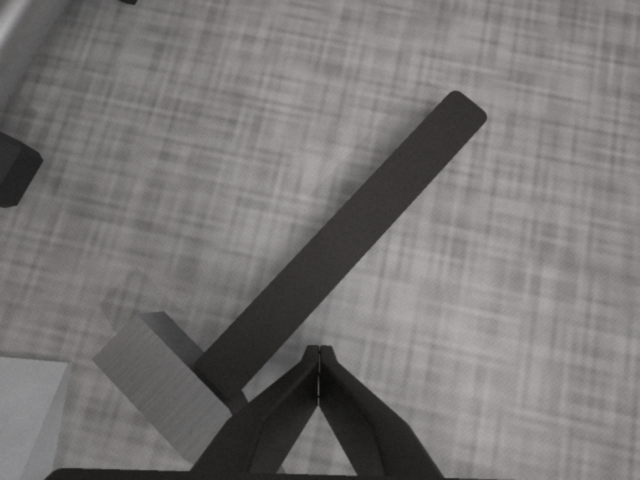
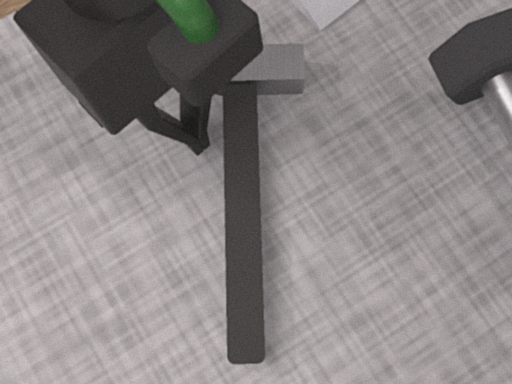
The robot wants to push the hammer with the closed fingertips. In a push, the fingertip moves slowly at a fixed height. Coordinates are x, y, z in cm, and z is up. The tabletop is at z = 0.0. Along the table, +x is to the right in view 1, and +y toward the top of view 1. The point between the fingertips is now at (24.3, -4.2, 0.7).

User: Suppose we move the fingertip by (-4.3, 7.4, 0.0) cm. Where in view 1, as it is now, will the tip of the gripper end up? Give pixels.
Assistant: (236, 215)

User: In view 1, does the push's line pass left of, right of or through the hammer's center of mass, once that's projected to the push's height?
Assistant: Right of it

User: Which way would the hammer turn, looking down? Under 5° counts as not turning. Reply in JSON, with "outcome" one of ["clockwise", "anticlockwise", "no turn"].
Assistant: {"outcome": "anticlockwise"}

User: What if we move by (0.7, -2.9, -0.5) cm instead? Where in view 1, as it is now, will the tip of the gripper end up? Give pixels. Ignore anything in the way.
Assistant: (334, 427)
